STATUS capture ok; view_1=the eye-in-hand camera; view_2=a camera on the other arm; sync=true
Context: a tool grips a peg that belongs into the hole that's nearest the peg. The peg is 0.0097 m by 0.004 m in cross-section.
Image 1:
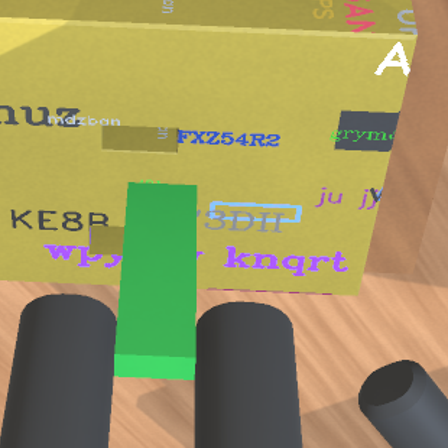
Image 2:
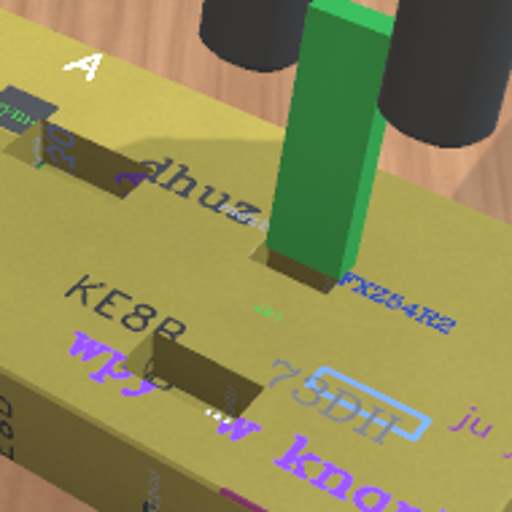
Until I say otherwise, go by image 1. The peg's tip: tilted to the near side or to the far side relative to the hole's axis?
Far side
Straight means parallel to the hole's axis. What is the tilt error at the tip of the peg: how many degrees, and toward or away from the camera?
8° away from the camera
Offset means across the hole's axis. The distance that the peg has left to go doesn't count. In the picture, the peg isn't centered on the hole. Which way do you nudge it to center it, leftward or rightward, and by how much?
Leftward, 4 mm
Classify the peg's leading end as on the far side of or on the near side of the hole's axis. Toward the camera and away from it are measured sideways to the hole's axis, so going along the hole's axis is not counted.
Far side
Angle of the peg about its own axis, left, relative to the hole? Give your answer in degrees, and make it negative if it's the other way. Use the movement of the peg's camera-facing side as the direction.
0
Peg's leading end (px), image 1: (162, 194)
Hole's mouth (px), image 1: (139, 139)
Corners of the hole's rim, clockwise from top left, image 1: (101, 125), (177, 129), (176, 153), (101, 150)
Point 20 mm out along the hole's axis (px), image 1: (132, 250)
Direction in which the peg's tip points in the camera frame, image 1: [0.03, -0.57, 0.82]
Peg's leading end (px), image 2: (310, 255)
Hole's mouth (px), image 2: (297, 263)
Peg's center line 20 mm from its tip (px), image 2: (339, 107)
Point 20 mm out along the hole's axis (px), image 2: (312, 133)
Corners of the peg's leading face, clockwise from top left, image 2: (264, 246), (282, 231), (355, 264), (338, 280)
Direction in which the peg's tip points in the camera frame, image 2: [-0.05, 0.80, 0.59]
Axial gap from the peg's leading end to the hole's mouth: 6 mm
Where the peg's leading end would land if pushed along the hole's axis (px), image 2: (305, 295)
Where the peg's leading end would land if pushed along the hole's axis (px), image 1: (163, 160)
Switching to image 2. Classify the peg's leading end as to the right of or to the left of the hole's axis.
Right
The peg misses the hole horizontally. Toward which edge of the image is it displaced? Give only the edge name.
right
